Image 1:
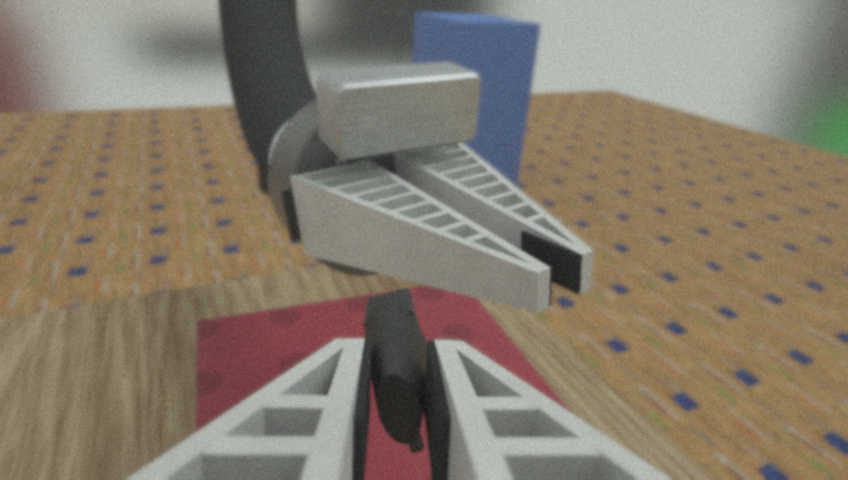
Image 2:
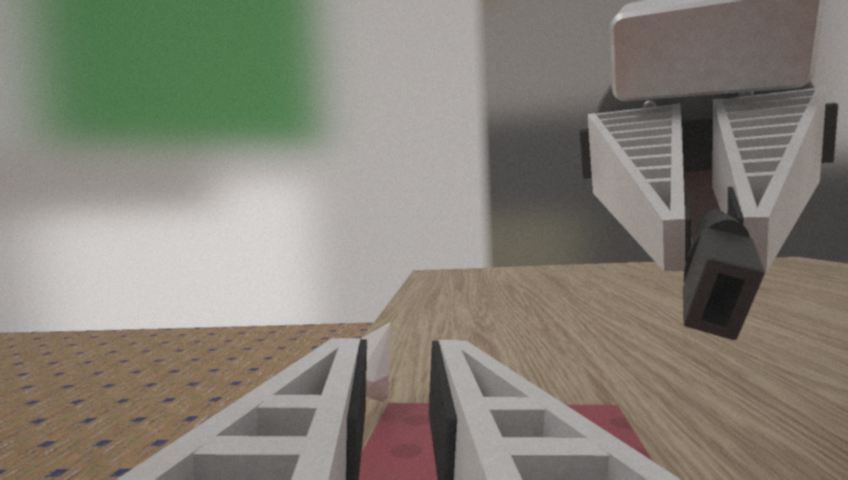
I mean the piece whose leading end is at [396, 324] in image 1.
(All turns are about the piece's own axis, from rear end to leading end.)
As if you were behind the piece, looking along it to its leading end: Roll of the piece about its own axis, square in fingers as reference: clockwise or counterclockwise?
counterclockwise
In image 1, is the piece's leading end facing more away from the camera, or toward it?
away
